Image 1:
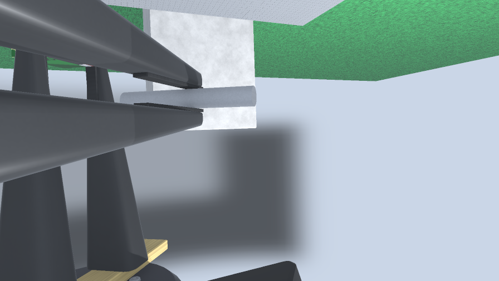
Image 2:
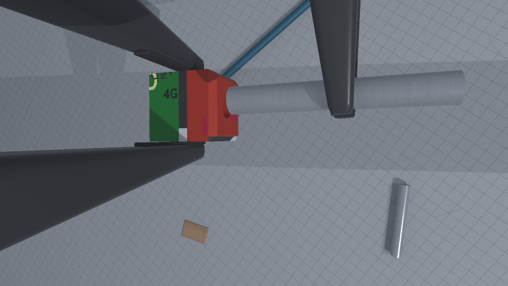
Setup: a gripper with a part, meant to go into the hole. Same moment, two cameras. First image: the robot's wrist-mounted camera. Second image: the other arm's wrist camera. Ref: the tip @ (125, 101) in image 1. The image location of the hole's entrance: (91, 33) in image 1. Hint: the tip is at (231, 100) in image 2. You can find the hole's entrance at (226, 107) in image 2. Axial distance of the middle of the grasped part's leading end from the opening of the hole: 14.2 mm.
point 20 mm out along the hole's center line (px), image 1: (134, 28)
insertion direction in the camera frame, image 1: [-0.97, 0.01, 0.24]
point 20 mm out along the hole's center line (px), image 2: (278, 105)
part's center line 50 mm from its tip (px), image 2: (440, 88)
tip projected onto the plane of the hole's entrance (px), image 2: (186, 102)
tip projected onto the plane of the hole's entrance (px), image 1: (95, 102)
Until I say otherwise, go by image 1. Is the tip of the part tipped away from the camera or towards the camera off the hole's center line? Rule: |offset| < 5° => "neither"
neither
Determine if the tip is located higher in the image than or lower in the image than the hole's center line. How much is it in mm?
lower, 27.8 mm
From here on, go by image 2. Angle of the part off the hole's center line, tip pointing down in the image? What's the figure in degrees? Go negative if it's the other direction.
1
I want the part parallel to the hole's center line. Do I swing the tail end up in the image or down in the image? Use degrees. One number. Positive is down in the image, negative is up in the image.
1
